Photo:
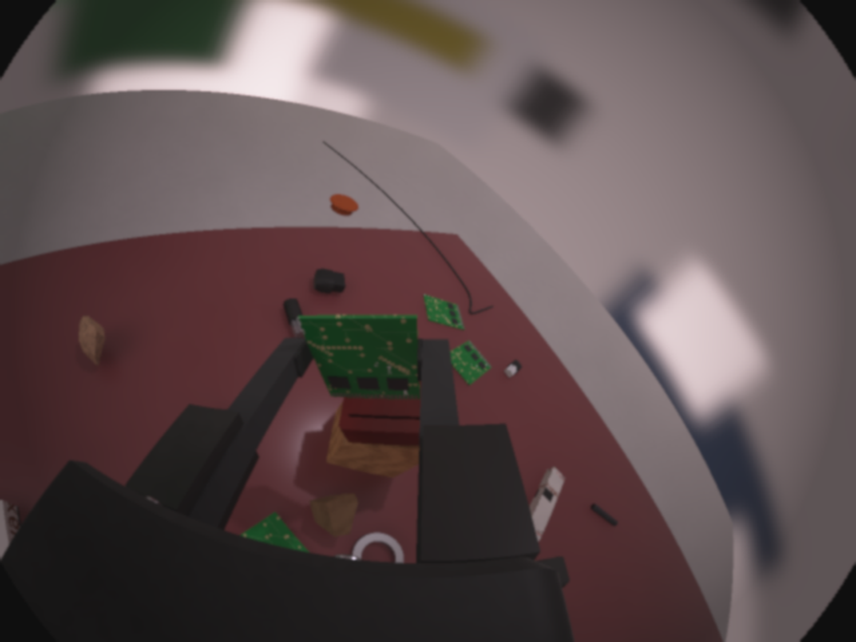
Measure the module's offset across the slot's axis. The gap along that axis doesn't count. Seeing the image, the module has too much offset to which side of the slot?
The left

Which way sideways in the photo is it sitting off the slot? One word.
left

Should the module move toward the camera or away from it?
away

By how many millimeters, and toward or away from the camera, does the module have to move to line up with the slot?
3.4 mm away from the camera.

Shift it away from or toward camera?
Away
